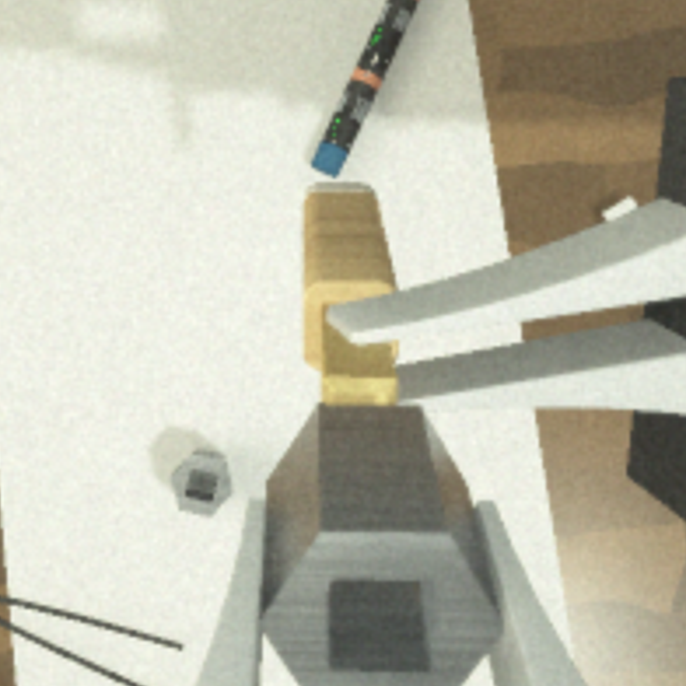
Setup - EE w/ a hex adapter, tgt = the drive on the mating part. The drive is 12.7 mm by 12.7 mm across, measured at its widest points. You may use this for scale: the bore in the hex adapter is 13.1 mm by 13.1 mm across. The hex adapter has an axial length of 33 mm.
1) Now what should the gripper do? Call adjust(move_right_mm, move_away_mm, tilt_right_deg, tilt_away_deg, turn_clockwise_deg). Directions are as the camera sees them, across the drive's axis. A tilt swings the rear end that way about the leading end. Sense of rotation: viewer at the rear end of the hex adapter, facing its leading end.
adjust(0.0, 0.0, 0, 0, 0)
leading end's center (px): (366, 481)
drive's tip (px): (360, 416)
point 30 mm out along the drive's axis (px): (370, 517)
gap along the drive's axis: 20.5 mm
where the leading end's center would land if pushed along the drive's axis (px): (360, 416)
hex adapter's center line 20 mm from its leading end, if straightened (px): (374, 562)
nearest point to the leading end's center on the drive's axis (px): (366, 481)
